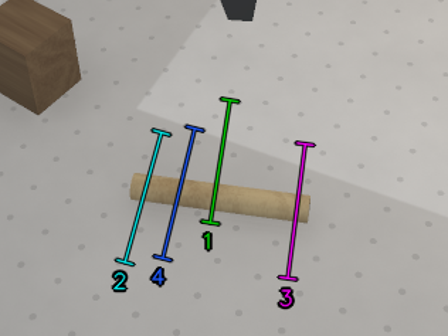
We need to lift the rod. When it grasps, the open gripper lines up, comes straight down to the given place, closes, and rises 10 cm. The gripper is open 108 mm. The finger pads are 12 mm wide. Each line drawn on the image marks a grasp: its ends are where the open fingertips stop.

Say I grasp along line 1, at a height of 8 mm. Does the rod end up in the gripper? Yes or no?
Yes
